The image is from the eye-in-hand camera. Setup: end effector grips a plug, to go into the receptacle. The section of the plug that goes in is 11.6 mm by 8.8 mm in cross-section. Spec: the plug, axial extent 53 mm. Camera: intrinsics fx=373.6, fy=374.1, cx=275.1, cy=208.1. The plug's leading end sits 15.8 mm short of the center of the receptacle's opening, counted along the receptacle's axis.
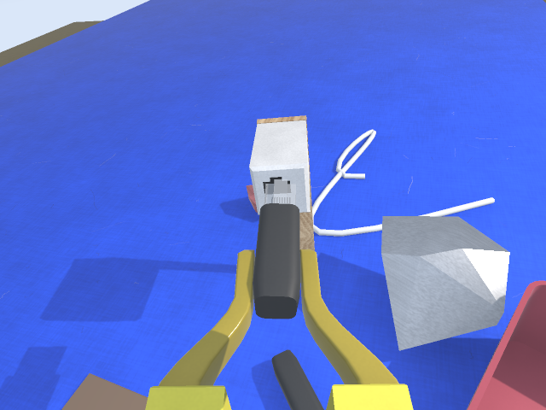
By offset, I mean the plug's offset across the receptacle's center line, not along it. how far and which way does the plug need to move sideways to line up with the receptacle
1.7 mm left

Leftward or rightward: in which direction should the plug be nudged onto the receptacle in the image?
Leftward

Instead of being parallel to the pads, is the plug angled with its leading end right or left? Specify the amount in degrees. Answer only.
3° right

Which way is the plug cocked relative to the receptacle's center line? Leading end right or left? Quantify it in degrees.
1° left

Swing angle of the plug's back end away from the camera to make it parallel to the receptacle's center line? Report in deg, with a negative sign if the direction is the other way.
-3

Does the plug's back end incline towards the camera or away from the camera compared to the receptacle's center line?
Away

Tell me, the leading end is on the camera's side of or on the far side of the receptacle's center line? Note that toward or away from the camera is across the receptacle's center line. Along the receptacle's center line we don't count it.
Camera's side

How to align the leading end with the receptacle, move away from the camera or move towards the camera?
Away

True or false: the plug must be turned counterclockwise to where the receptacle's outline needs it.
True

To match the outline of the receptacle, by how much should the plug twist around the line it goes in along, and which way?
Anticlockwise, 6°.

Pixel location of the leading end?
[281, 190]

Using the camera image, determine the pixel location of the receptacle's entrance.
[277, 187]

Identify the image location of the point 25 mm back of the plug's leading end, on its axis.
[278, 237]

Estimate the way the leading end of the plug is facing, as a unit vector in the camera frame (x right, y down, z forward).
[0.04, -0.68, 0.73]

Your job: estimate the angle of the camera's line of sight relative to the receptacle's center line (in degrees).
37

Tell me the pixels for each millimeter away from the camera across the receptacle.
1.8

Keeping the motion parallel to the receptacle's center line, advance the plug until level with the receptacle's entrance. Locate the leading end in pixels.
[282, 167]

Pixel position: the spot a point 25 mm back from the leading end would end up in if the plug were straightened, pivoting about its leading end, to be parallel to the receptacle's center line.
[278, 234]
